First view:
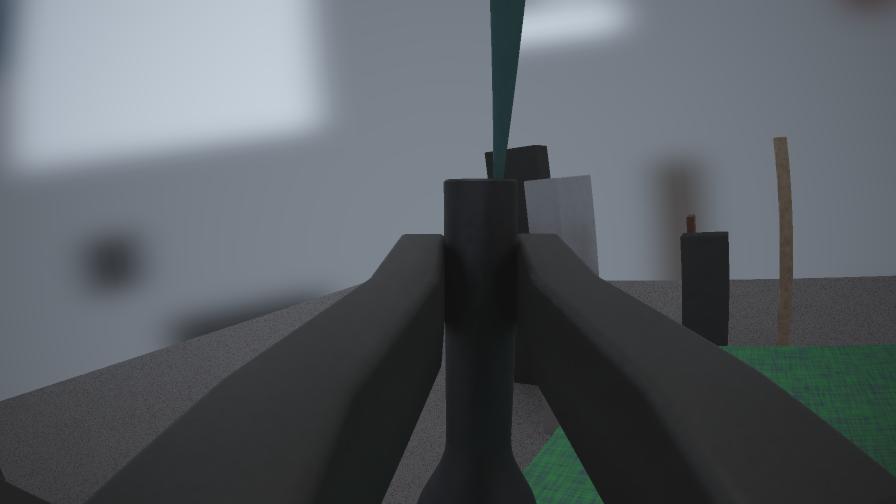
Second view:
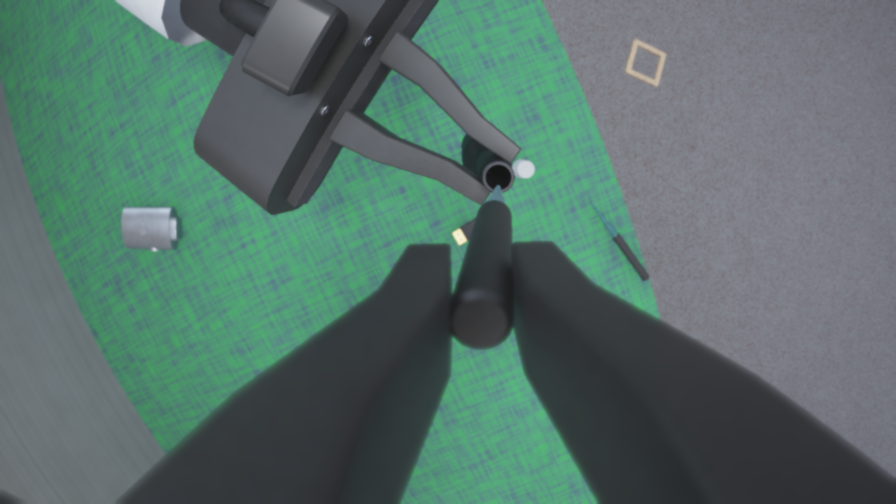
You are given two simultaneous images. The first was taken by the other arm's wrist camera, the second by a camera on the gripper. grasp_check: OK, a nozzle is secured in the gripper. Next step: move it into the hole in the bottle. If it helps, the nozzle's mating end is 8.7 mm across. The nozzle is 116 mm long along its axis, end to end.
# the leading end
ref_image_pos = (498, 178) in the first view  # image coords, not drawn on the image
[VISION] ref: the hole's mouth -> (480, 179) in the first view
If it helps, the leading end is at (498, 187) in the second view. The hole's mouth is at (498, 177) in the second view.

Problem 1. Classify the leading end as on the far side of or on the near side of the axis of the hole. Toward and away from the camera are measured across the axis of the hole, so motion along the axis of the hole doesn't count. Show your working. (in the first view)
Leading end at (498, 178), hole at (480, 179)
Gap along the axis ≈ 0.2 mm
Pushed straight in, it lands at (498, 179)
Its miss has a component of 0.3 px to the far side
Scale that way ≈ 0.14 px/mm
Offset = 0.3 / 0.14 = 2.1 mm
Answer: Far side
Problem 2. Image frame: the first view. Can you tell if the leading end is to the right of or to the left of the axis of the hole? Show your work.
Leading end at (498, 178), hole at (480, 179)
Gap along the axis ≈ 0.2 mm
Pushed straight in, it lands at (498, 179)
Its miss has a component of 17.7 px right
Scale that way ≈ 5.64 px/mm
Offset = 17.7 / 5.64 = 3.1 mm
Answer: Right
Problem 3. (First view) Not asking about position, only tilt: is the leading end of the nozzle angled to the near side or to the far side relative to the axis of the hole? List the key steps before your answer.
Leading end at (498, 178)
20 mm back along its center line: (504, 68)
If it were straight, that would be at (496, 70)
The difference has a component of 2.2 px to the near side
At about 1.41 px/mm, that's 2.2 / 1.41 = 1.6 mm
Its tail end leans asin(1.6 / 20) = 5° that way, so its leading end points to the far side
Answer: Far side
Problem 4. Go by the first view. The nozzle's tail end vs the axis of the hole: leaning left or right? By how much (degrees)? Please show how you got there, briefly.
Leading end at (498, 178)
20 mm back along its center line: (504, 68)
If it were straight, that would be at (496, 70)
The difference has a component of 7.7 px right
At about 5.55 px/mm, that's 7.7 / 5.55 = 1.4 mm
Its tail end leans asin(1.4 / 20) = 4° that way, so its leading end points left
Answer: 4° right
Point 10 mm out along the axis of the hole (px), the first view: (480, 122)
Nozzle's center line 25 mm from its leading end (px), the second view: (496, 200)
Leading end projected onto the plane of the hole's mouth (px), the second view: (498, 187)
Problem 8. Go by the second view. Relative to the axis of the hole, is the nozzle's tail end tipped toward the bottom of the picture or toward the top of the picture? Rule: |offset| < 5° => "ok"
ok
